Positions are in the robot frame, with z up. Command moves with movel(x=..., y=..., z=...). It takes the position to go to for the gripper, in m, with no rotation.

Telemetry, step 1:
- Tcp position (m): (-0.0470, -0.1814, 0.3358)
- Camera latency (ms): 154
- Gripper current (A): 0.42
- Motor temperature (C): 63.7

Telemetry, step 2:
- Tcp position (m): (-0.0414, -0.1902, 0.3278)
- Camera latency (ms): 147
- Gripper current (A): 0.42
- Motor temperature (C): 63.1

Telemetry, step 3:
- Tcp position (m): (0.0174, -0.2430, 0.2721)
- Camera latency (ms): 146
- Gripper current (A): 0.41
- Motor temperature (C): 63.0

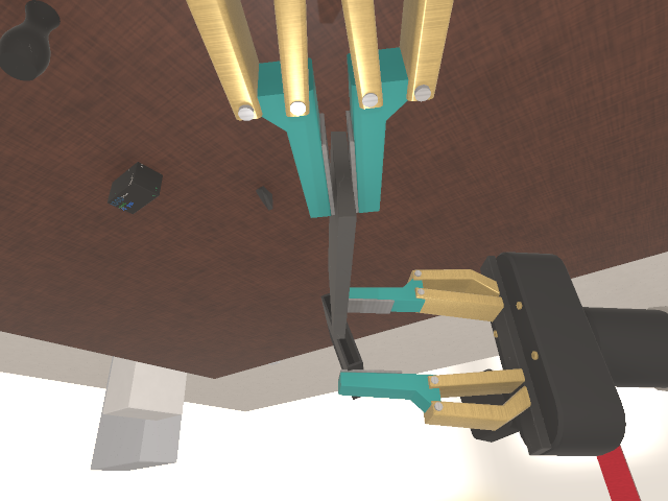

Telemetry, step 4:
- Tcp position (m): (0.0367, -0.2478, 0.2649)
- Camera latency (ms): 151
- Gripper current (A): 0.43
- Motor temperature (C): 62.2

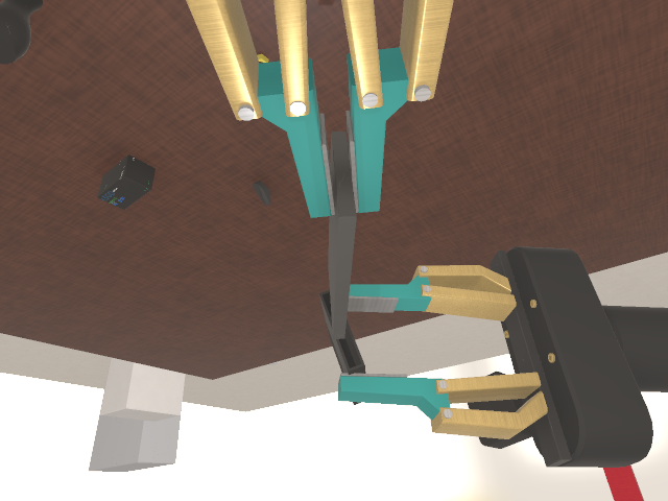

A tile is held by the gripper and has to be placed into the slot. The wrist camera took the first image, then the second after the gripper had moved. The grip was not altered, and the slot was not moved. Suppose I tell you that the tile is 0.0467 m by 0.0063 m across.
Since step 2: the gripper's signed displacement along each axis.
(0.0781, -0.0576, -0.0629)
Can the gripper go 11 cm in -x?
movel(x=-0.0733, y=-0.2478, z=0.2649)
